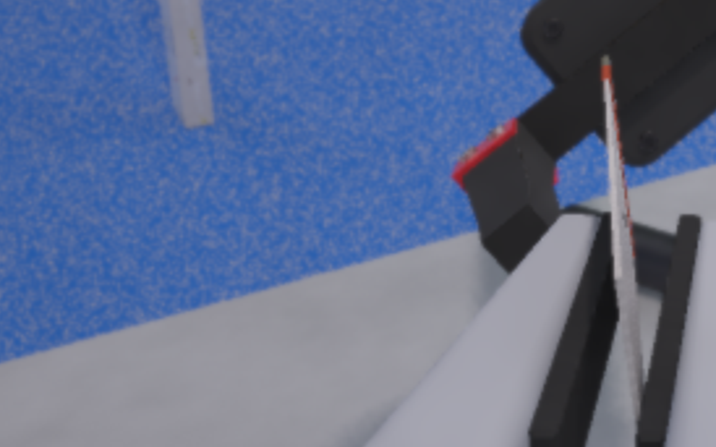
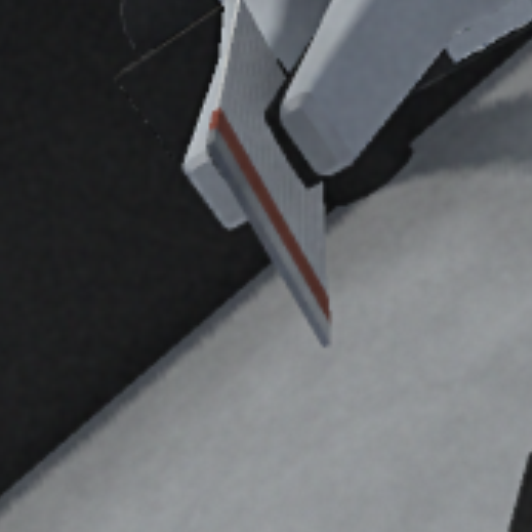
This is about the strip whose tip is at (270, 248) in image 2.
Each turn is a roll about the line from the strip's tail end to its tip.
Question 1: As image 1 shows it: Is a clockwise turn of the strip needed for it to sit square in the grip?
Yes
